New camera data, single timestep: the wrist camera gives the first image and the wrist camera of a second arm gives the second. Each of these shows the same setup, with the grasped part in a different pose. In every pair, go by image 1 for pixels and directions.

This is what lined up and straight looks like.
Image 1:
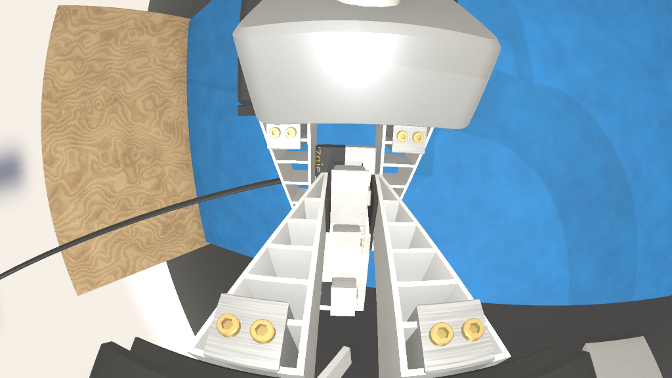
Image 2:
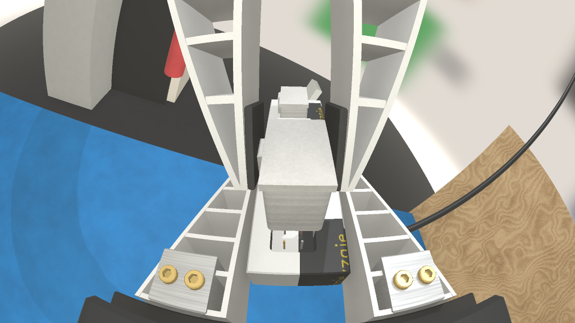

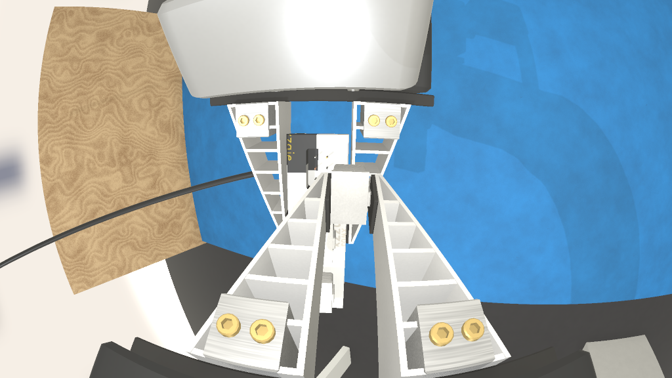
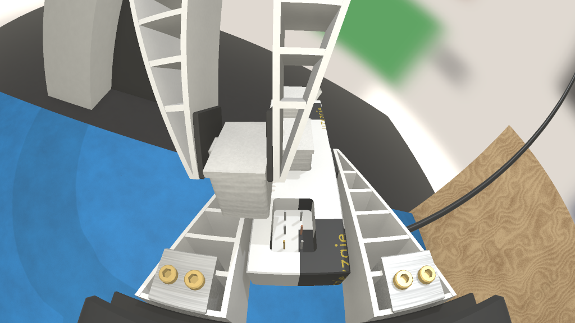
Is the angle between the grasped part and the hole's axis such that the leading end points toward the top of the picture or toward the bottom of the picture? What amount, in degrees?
3° up

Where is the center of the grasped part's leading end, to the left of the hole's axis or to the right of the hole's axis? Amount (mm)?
14 mm right

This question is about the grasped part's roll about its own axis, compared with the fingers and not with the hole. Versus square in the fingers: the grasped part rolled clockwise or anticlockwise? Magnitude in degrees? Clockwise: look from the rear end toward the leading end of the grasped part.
0°

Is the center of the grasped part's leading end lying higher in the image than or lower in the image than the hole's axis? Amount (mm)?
6 mm lower
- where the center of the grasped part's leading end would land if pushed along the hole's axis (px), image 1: (348, 181)
